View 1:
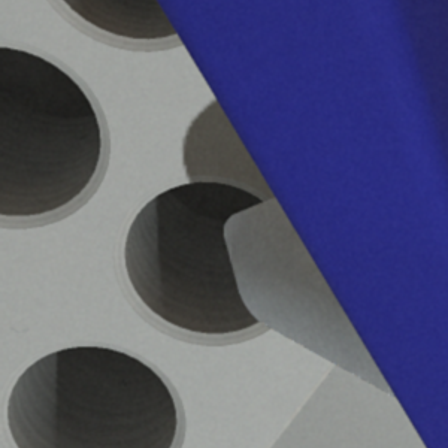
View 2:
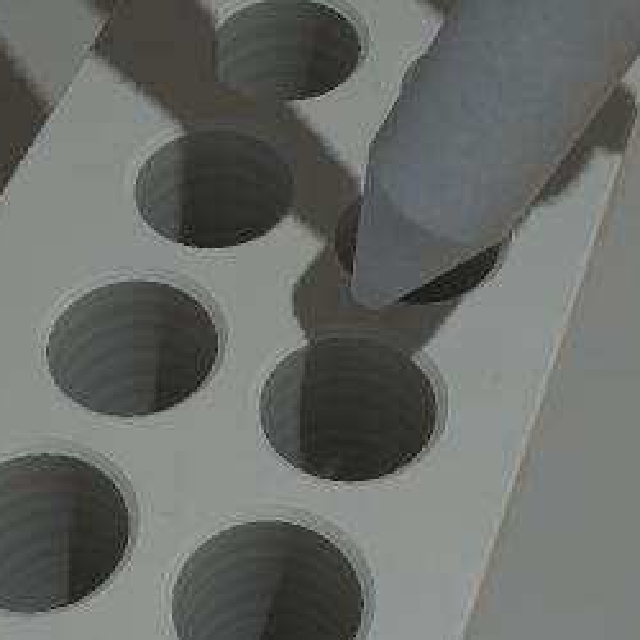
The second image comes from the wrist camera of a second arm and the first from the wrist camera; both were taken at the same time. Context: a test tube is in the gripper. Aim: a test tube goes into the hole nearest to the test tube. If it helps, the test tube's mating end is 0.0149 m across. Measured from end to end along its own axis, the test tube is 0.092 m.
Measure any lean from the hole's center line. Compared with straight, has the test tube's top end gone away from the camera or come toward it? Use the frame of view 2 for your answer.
Away
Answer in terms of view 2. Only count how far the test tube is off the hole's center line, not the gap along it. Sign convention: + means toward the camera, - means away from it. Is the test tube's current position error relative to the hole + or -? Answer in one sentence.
The error is -.
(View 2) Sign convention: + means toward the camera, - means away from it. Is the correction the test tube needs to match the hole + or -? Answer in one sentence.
The correction is +.
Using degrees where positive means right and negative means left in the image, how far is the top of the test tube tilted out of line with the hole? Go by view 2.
26.3°
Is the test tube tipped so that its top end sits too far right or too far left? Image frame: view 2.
right
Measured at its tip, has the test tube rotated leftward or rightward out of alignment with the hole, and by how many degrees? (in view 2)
Leftward, 26.3°
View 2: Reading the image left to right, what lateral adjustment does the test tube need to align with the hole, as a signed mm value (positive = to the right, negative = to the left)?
-1.3 mm
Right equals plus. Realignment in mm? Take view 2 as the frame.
-1.3 mm
